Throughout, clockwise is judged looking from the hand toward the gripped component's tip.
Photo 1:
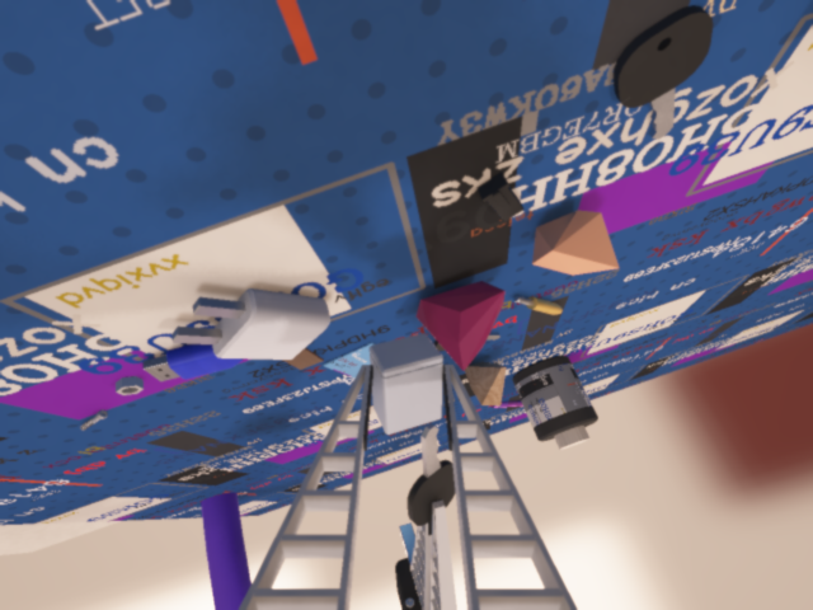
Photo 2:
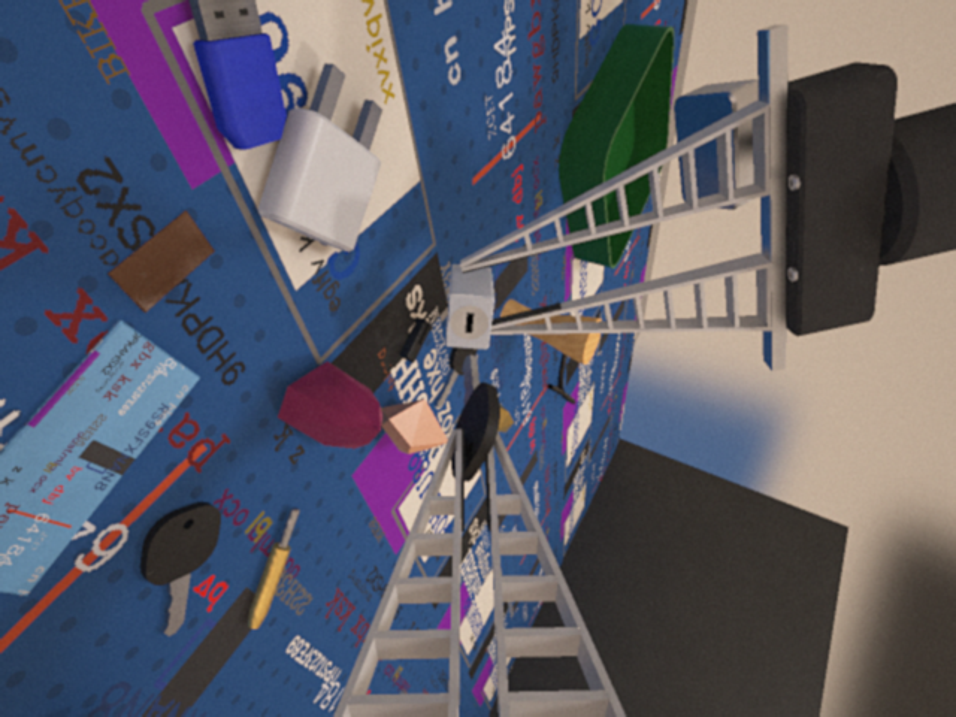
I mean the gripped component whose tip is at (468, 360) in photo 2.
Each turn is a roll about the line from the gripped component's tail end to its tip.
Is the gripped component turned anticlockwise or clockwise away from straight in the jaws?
Clockwise
